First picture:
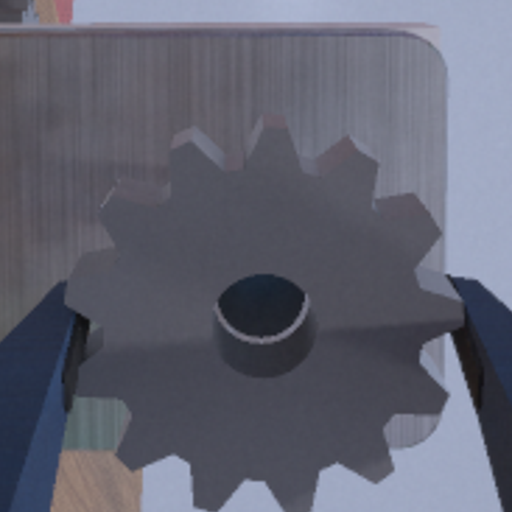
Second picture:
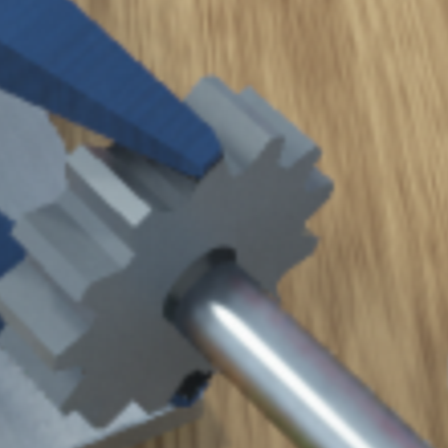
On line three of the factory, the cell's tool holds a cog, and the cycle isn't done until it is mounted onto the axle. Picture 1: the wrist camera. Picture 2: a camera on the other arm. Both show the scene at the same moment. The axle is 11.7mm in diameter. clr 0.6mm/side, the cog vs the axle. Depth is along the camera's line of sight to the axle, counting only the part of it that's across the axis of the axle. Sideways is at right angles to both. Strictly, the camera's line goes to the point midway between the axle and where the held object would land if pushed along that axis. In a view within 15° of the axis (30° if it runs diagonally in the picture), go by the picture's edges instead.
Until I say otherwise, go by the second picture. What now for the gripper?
It's lined up and straight, so push it straight on.
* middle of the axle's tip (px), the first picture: (260, 295)
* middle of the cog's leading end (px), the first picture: (261, 295)
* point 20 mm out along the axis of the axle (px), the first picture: (264, 340)
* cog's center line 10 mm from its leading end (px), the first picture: (263, 317)
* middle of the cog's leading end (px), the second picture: (200, 285)
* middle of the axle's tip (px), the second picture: (208, 297)
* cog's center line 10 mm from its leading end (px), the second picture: (152, 238)
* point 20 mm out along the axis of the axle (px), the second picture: (113, 205)
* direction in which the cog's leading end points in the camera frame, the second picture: [0.69, 0.54, -0.49]
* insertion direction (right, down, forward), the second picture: [0.69, 0.54, -0.49]
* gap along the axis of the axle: 2.1 mm
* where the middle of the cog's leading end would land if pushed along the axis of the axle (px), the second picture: (210, 295)
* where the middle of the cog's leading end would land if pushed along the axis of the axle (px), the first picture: (261, 291)
